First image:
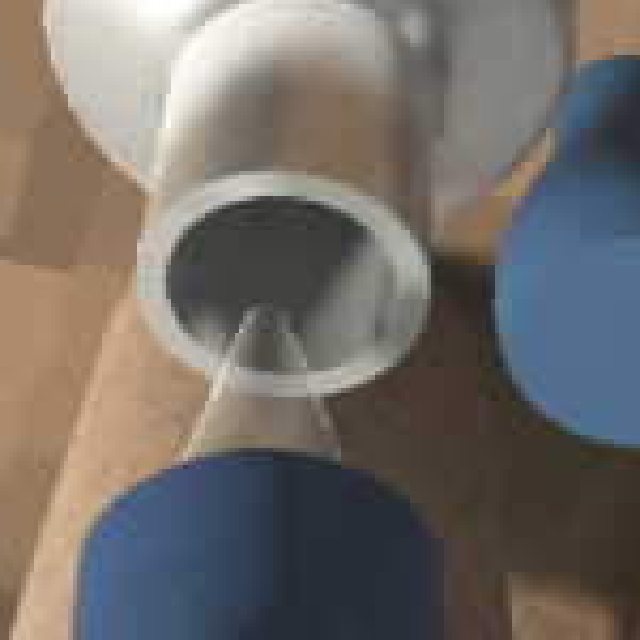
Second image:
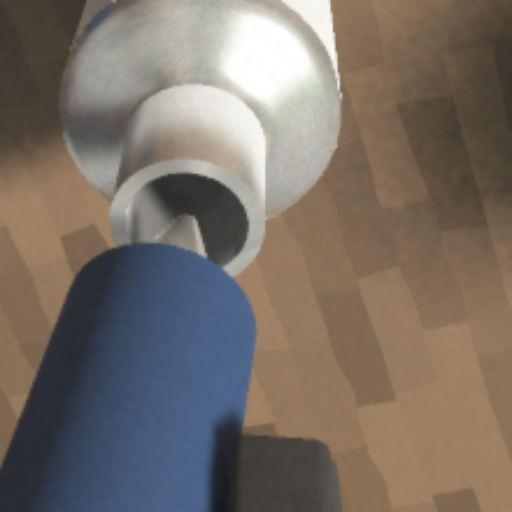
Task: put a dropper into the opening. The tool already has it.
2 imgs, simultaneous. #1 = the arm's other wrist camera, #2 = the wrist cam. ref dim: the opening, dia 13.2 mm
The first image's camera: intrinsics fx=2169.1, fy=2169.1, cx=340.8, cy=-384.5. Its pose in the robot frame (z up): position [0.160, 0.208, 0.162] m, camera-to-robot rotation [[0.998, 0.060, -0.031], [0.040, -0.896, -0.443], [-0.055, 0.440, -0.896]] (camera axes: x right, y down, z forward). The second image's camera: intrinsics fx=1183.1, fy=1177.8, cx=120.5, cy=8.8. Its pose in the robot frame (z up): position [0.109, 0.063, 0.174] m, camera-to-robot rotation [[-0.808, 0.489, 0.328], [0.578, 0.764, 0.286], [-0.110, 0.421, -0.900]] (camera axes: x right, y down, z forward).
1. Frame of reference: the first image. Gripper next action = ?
Swing the dropper's back end 4° left and 3° closer to the camera, pivoting on its tip. Move the dropper 0.7 mm right and 1.1 mm closer to the camera. Then push it straight in.
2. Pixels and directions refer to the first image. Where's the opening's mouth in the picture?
[282, 287]
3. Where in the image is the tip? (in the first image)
[265, 320]
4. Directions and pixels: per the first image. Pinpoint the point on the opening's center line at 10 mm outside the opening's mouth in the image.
[266, 426]
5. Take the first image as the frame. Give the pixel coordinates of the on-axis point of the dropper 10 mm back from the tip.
[262, 471]
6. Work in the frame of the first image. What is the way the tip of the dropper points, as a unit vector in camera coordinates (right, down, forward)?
[-0.01, -0.49, 0.87]
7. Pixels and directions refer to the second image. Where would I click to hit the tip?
[186, 223]
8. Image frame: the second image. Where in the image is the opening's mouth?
[186, 224]
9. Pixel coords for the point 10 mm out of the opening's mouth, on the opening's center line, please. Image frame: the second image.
[180, 284]
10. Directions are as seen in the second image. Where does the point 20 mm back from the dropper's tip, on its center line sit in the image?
[152, 350]
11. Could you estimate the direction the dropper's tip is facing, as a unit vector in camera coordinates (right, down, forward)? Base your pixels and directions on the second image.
[0.20, -0.41, 0.89]
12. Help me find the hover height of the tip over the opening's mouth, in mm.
1.5
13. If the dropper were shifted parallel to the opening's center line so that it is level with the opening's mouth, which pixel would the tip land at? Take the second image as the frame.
[186, 214]
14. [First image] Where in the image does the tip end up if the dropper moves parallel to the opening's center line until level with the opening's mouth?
[268, 300]
